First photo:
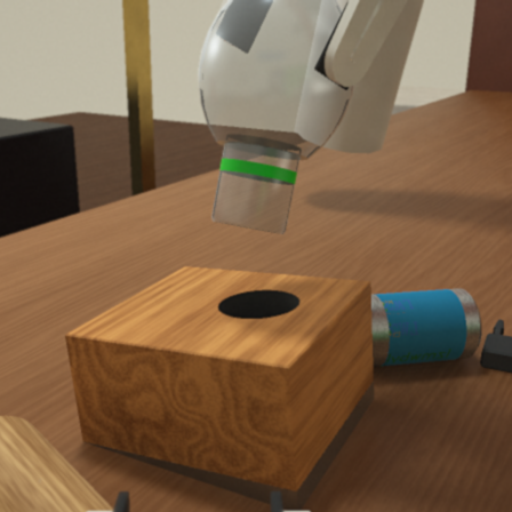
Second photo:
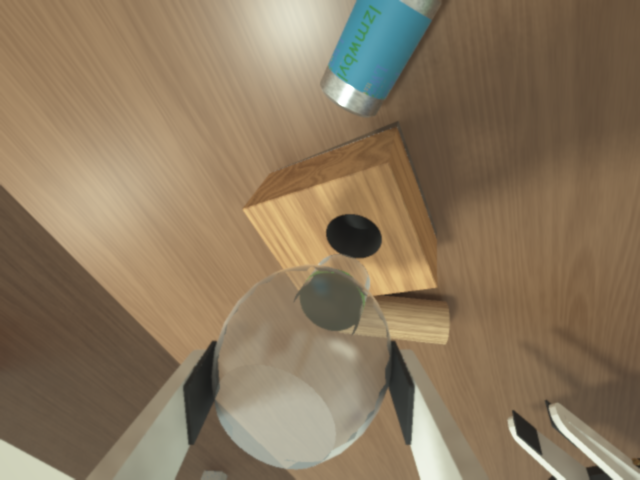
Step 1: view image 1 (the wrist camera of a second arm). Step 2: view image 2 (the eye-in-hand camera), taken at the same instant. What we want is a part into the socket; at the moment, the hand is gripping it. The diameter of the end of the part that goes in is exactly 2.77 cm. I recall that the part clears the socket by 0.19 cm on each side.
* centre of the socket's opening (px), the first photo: [258, 303]
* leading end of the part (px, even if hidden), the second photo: [342, 279]

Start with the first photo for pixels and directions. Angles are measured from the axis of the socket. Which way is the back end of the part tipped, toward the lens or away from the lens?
Away from the lens
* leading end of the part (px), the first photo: [248, 227]
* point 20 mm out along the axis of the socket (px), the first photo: [254, 253]
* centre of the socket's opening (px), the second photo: [353, 237]
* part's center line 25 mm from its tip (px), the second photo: [329, 305]
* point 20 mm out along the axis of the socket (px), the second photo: [346, 261]
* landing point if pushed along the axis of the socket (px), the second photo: [353, 240]

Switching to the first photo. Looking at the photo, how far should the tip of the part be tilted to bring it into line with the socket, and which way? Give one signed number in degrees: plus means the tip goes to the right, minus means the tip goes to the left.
15.1°

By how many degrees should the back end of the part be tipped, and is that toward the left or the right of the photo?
15.1°, toward the left.
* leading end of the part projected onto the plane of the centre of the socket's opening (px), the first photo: [254, 305]

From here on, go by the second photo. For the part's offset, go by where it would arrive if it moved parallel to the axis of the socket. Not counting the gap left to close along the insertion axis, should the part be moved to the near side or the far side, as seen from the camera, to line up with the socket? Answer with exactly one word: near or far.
near

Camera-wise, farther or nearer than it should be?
Farther

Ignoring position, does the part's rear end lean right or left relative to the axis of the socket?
left

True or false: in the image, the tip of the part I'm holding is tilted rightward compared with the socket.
True
